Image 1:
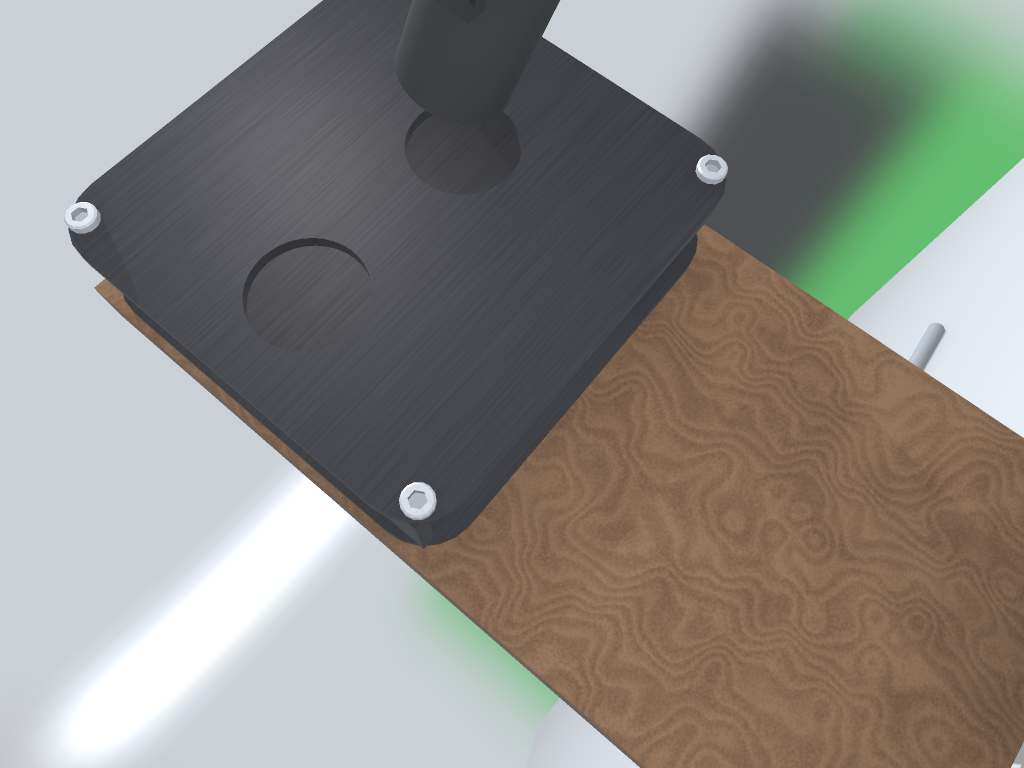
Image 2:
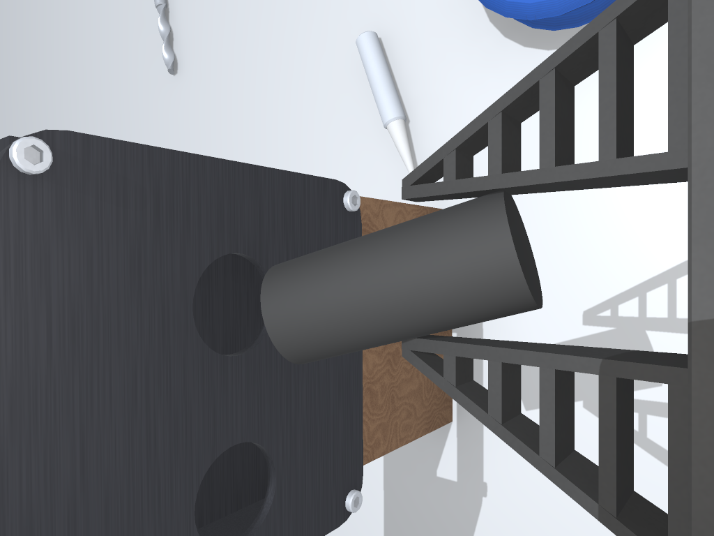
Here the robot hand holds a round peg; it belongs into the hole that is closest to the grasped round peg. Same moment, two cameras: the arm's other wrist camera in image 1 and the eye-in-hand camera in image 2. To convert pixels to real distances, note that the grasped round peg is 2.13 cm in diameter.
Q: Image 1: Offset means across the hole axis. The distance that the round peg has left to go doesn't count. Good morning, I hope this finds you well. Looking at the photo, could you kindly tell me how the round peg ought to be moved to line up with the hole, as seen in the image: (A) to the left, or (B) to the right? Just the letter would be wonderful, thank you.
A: B
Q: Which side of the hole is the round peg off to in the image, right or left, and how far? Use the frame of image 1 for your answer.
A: Left, 1.2 mm
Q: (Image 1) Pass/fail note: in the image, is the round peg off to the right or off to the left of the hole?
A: Off to the left
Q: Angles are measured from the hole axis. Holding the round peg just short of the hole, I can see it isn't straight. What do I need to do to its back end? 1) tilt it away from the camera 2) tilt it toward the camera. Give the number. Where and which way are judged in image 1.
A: 2
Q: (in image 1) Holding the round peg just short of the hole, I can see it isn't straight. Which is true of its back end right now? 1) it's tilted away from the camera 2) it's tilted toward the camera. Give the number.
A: 1
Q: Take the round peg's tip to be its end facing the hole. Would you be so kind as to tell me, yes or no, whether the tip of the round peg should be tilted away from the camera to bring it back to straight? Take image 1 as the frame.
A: Yes
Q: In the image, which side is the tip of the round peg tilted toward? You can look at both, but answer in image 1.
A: Left
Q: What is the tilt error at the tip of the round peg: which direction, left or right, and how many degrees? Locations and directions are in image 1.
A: Left, 20°
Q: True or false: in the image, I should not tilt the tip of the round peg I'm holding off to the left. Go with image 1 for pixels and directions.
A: True
